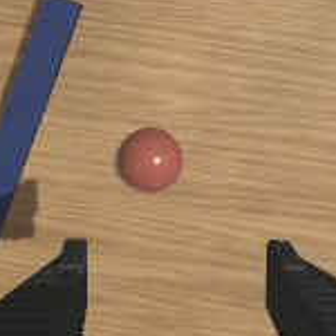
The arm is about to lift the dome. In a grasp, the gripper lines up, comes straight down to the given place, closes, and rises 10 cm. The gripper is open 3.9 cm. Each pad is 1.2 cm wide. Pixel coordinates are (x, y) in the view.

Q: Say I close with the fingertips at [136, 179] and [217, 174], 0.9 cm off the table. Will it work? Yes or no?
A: No
